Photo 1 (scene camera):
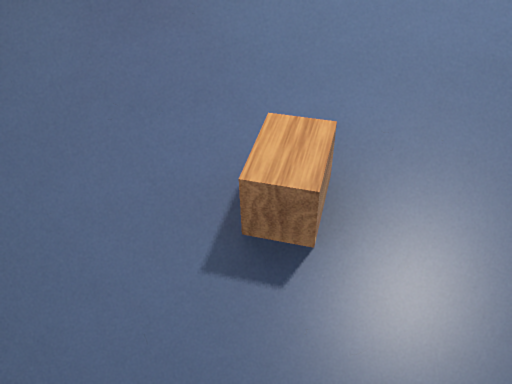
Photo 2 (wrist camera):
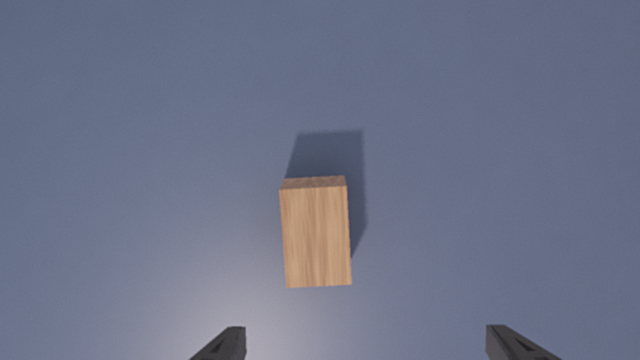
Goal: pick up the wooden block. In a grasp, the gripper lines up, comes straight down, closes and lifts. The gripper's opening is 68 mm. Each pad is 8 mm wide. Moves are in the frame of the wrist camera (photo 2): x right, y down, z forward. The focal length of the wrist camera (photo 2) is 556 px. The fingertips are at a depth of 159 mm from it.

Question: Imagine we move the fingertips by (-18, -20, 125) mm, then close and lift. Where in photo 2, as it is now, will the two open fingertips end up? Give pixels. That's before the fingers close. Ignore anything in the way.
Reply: (244, 229) and (377, 228)

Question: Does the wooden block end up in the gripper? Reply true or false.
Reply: true

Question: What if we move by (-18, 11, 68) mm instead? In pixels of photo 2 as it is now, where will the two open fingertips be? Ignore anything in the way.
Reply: (223, 319) and (390, 317)

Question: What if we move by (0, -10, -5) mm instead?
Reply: (244, 306) and (490, 305)
